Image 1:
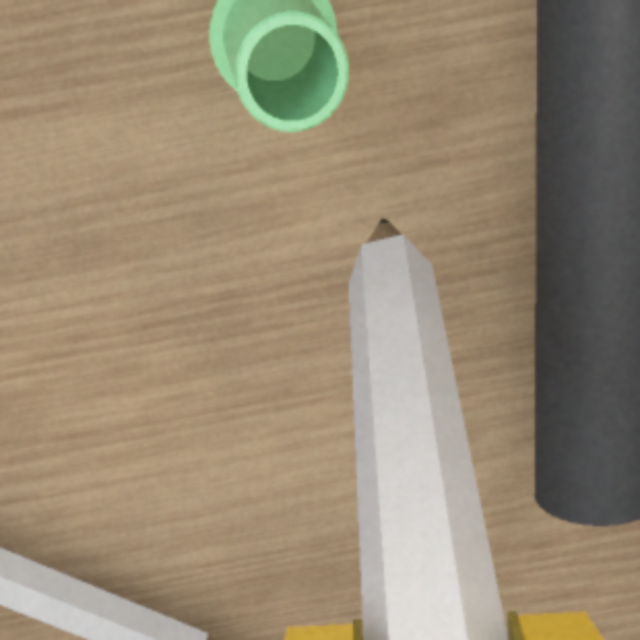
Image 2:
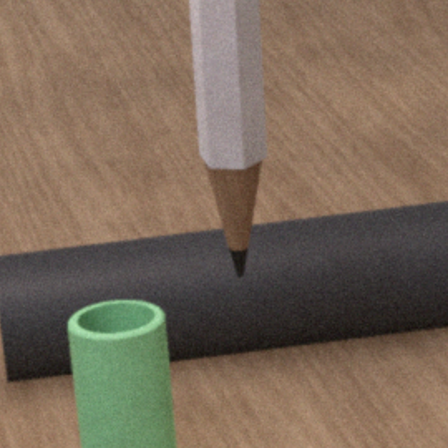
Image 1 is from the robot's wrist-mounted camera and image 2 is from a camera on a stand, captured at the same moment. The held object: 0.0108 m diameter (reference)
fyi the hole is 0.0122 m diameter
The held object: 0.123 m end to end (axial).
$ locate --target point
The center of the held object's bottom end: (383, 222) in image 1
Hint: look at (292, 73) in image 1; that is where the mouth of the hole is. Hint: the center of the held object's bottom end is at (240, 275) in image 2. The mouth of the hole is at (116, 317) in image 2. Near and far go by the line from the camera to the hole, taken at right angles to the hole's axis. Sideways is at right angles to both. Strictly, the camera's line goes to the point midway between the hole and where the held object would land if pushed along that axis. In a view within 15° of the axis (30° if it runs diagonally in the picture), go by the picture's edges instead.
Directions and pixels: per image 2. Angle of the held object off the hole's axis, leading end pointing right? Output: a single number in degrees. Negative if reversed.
-0.8
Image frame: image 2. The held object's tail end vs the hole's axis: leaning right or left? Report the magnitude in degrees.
Right, 0.8°
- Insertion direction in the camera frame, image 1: [-0.11, -0.52, 0.85]
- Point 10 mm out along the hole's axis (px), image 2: (109, 257)
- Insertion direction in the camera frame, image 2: [0.09, 0.92, 0.37]
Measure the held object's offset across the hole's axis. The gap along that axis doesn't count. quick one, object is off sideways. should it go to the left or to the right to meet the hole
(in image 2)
to the left
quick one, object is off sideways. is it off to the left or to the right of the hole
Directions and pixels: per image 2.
to the right
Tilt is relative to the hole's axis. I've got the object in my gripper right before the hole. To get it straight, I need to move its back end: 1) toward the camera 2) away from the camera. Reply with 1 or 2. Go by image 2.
2
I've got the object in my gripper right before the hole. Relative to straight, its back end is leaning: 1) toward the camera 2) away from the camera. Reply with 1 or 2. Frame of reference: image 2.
1
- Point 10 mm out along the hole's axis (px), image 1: (300, 89)
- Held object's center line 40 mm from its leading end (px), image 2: (226, 43)
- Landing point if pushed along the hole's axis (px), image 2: (240, 276)
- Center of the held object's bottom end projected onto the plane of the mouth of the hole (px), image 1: (383, 221)
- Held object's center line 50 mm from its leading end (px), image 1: (401, 367)
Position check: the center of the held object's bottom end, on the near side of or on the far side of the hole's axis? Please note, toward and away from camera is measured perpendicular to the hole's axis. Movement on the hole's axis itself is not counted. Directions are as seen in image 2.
Far side
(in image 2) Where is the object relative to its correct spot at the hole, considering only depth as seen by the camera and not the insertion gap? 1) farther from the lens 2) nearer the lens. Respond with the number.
1
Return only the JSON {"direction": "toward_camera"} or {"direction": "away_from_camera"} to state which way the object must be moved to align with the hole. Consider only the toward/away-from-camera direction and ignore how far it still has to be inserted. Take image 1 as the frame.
{"direction": "toward_camera"}
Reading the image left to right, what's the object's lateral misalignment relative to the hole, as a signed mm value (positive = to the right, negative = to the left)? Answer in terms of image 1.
+1.5 mm
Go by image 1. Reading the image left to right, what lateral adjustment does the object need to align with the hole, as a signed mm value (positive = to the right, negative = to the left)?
-1.5 mm
